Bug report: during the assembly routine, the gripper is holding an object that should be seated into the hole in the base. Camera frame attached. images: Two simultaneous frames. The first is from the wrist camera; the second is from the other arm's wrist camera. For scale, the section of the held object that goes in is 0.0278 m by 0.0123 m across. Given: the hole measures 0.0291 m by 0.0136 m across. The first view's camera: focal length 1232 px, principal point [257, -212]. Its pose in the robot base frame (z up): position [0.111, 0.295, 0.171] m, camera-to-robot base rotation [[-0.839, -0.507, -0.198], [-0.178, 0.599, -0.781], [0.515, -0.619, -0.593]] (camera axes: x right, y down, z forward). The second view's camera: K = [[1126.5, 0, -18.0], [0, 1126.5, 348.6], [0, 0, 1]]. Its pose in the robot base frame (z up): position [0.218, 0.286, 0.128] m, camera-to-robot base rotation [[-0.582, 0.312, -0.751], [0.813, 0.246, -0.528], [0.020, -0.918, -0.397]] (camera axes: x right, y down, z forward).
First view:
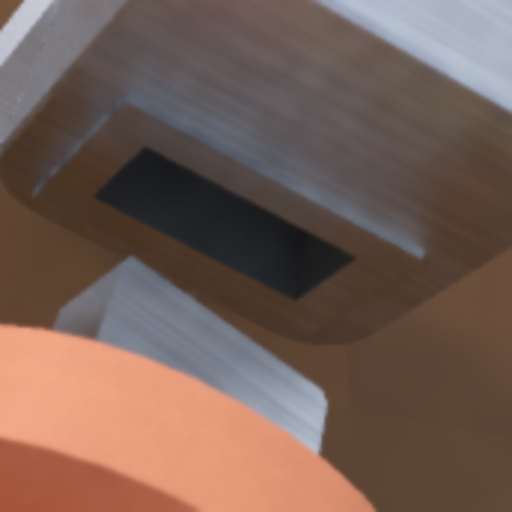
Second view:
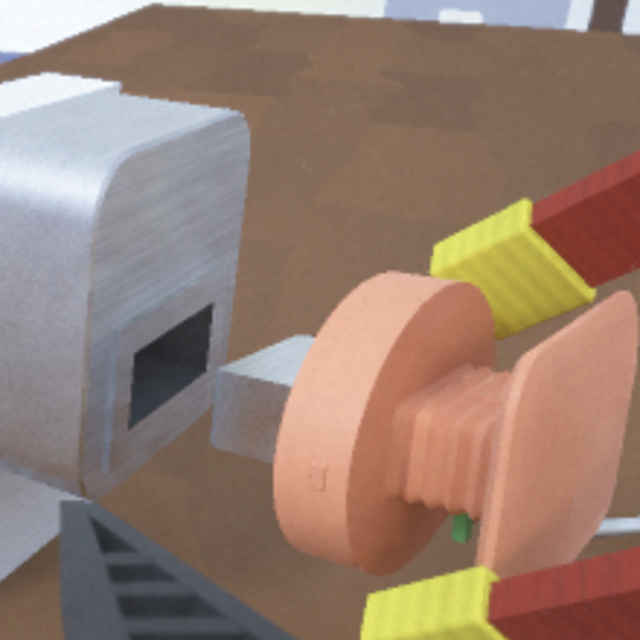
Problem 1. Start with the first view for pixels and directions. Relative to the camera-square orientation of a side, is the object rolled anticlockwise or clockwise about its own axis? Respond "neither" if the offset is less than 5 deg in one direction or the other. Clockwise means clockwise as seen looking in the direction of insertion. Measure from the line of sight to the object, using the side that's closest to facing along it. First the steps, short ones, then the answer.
Across its tip, its midline runs from [100, 278] to [288, 409]
Square to the camera, that would run from [80, 309] to [313, 381]
So it's rolled about 28° clockwise
So: clockwise
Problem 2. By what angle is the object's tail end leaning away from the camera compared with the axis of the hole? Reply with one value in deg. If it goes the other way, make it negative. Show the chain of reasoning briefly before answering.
If it were straight, the object would be seen about 63° from end-on
It's seen about 56° from end-on
Its tail end leans 63 - 56 = 7° nearer to the camera, so its tip points further from the camera
So: -7
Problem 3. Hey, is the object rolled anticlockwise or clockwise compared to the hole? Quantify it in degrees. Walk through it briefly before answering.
Across its tip, its midline runs from [100, 278] to [288, 409]
Matched to the hole, that would run from [94, 284] to [295, 404]
So it's rolled about 6° clockwise
So: 6 deg clockwise
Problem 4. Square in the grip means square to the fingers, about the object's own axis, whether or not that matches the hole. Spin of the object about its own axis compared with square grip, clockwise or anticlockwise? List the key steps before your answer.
Across its tip, its midline runs from [100, 278] to [288, 409]
Square in the fingers, that would run from [80, 314] to [314, 376]
So it's rolled about 32° clockwise
So: clockwise
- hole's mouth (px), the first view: [223, 227]
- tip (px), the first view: [196, 345]
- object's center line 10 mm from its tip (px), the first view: [172, 431]
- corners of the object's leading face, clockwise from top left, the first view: [71, 300], [131, 255], [322, 390], [256, 427]
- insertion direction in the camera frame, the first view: [0.18, -0.60, 0.78]
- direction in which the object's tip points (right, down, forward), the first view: [0.20, -0.49, 0.85]
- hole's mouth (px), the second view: [172, 363]
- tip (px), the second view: [254, 387]
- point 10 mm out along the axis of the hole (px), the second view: [228, 378]
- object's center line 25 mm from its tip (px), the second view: [409, 422]
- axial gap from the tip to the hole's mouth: 14.5 mm
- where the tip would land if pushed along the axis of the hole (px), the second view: [172, 364]
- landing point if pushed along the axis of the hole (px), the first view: [222, 228]
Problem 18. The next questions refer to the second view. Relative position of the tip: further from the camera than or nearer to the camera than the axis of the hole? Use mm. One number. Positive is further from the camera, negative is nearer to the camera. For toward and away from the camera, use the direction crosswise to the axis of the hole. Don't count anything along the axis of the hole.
0.1
